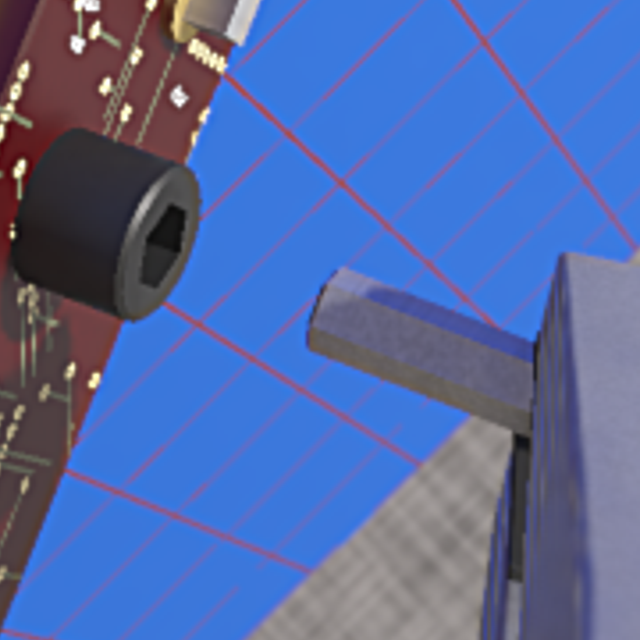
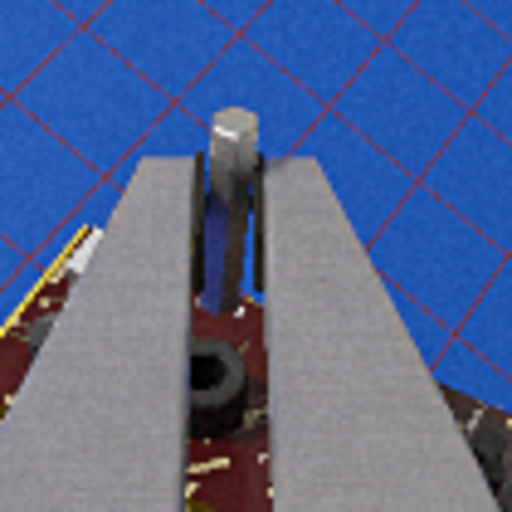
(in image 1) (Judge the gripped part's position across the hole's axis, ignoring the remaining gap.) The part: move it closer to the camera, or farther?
Closer

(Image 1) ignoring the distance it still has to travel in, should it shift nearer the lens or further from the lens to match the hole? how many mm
nearer the lens, 4.2 mm

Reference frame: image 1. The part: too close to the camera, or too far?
Too far

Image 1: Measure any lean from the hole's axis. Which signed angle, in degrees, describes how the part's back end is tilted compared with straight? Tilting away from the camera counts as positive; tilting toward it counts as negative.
+8.5°

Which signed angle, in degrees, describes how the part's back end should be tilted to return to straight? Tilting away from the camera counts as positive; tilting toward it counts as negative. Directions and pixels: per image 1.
-8.5°

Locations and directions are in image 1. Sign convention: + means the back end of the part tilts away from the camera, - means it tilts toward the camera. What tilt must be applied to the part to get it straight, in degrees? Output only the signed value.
-8.5
